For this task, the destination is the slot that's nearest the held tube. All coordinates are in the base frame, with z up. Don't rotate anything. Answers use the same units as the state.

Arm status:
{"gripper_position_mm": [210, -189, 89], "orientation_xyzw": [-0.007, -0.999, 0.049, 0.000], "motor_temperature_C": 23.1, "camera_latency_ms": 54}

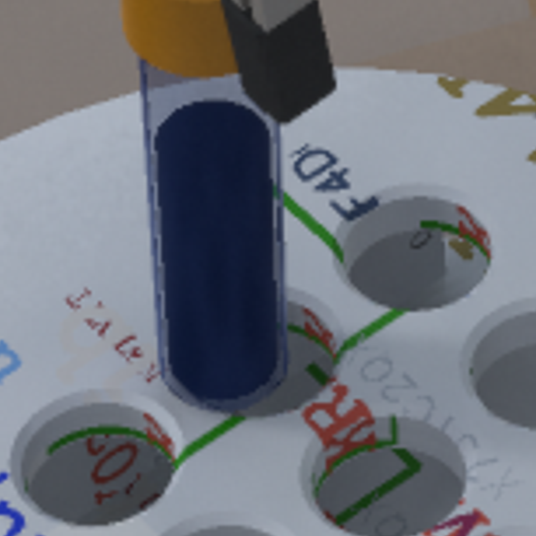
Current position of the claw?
[210, -189, 89]

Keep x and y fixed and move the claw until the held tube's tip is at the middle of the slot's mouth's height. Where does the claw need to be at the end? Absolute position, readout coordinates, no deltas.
[210, -189, 88]

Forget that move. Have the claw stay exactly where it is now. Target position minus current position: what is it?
[0, 0, 0]
